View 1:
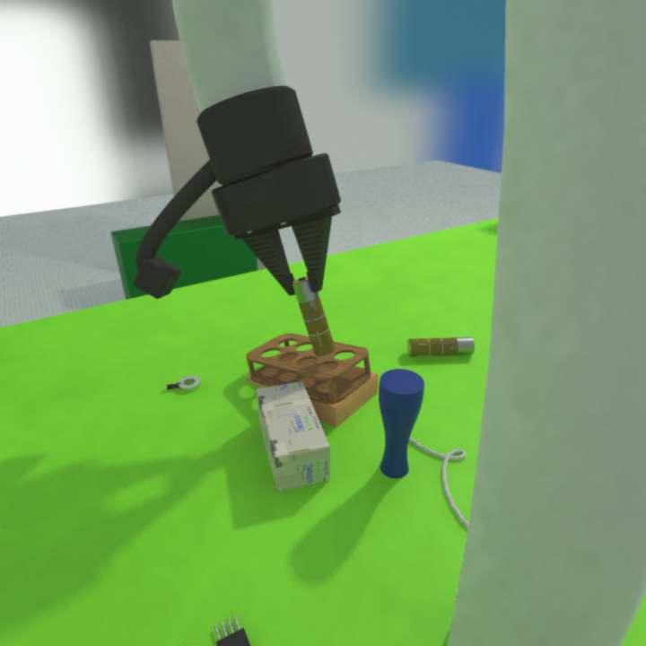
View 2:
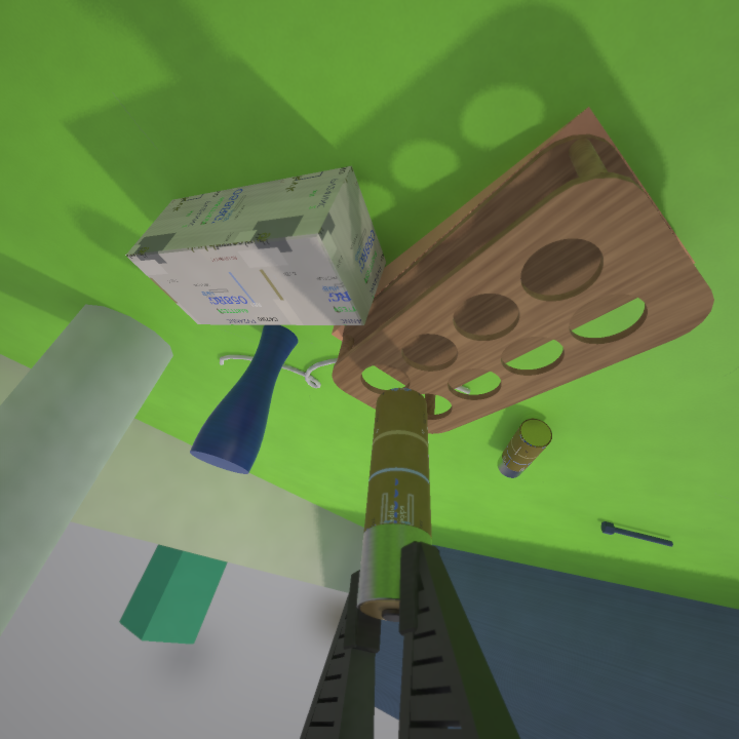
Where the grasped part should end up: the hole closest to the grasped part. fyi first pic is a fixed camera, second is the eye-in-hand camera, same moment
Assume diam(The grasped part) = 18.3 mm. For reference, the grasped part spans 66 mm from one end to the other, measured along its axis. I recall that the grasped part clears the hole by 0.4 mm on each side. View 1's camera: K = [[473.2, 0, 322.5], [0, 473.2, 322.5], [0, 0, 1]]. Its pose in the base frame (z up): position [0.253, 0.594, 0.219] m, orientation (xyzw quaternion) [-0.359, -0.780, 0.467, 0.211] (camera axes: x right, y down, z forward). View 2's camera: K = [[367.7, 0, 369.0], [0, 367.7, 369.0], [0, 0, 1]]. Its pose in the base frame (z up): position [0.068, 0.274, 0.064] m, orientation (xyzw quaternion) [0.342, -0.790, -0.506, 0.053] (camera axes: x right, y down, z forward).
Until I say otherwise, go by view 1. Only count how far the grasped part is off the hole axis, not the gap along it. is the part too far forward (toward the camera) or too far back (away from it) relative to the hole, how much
too far back, 7.1 mm
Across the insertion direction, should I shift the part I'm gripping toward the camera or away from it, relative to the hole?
I should shift it toward the camera.
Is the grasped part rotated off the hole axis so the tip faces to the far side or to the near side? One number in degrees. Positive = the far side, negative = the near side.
-4
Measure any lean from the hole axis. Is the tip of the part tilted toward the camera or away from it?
toward
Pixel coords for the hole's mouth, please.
(327, 366)
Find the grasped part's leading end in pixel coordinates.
(325, 351)
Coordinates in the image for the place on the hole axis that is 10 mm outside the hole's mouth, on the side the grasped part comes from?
(325, 355)
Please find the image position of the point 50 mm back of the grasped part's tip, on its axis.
(307, 296)
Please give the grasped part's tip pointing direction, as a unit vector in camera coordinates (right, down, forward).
[0.29, 0.91, 0.29]
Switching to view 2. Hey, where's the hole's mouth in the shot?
(385, 380)
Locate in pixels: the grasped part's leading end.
(401, 404)
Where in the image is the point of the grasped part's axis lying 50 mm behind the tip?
(397, 546)
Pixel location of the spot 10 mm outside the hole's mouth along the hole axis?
(381, 402)
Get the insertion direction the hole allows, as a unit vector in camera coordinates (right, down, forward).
[0.15, -0.77, 0.62]
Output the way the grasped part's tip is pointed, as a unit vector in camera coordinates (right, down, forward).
[0.09, -0.68, 0.73]
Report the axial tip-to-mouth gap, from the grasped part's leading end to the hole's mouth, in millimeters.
10.0 mm
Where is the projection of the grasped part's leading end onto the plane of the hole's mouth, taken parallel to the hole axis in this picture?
(403, 382)
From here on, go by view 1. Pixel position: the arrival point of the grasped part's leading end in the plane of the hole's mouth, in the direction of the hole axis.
(327, 362)
